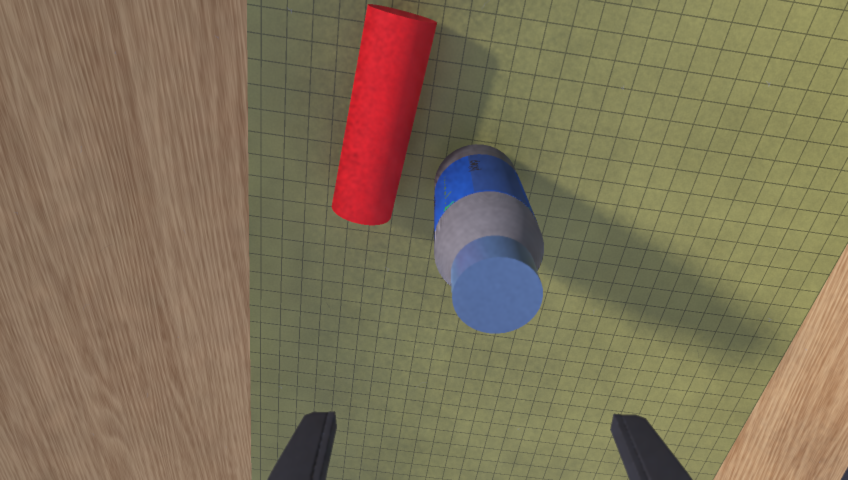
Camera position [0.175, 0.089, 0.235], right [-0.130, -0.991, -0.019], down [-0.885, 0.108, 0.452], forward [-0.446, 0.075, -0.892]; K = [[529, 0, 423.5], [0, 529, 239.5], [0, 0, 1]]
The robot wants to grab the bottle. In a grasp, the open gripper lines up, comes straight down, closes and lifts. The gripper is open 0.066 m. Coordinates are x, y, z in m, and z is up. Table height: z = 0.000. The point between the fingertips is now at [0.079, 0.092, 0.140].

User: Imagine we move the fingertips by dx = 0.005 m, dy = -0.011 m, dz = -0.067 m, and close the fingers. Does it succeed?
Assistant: Yes.

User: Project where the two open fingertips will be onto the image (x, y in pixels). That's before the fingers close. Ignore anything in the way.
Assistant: [397, 260] and [587, 260]

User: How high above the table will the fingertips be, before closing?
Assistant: 0.074 m
